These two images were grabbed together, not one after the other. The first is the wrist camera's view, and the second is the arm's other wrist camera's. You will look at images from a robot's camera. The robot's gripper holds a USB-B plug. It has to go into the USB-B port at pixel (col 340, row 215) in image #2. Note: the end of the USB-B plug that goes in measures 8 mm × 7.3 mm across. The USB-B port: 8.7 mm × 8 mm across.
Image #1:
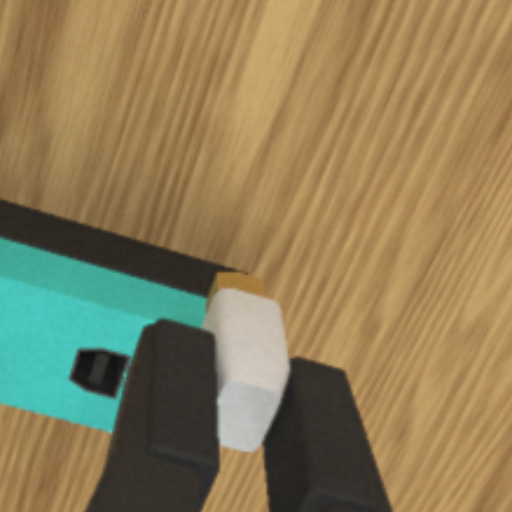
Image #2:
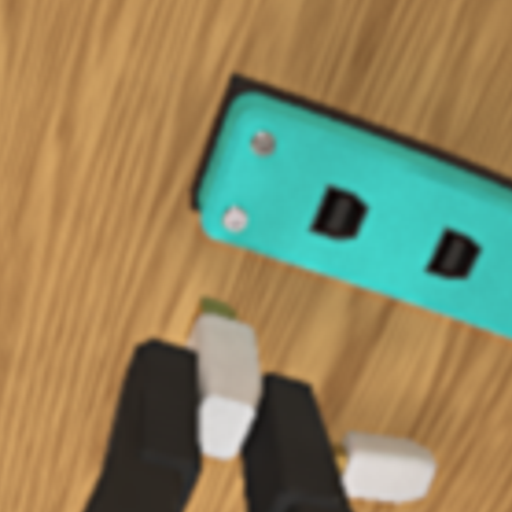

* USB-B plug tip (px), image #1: (233, 293)
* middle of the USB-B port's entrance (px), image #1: (98, 371)
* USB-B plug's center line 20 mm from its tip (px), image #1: (237, 360)
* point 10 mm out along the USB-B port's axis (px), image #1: (93, 405)
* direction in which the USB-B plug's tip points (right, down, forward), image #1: [0.00, -0.56, 0.83]
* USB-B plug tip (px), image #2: (212, 318)
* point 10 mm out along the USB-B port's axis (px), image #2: (350, 235)
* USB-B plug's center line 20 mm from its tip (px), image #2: (216, 377)
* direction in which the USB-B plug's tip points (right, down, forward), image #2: [0.00, -0.56, 0.83]
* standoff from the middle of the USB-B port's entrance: 4.8 mm
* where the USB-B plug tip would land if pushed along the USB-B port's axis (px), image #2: (211, 307)
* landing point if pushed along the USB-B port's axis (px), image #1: (232, 278)
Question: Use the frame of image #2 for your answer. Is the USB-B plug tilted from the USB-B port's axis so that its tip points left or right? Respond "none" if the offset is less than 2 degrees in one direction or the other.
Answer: none
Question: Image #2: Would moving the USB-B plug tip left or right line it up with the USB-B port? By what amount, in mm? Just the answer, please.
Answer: 27.1 mm right
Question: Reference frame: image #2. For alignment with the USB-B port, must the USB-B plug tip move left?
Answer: no
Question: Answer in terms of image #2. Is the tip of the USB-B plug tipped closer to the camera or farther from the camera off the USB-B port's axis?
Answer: closer
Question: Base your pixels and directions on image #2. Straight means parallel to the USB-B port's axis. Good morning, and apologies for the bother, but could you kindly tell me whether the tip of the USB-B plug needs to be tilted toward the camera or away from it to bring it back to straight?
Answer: Away
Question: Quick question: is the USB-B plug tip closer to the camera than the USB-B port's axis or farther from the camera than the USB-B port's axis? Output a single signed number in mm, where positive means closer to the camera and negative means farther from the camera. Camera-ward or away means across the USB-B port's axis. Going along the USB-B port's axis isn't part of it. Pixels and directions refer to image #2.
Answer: -10.9
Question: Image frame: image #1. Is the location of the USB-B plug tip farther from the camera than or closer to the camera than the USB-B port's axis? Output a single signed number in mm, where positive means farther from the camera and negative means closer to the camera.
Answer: -20.0
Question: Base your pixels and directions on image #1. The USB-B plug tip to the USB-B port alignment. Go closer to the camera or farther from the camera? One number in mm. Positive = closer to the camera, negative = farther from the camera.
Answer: -20.0
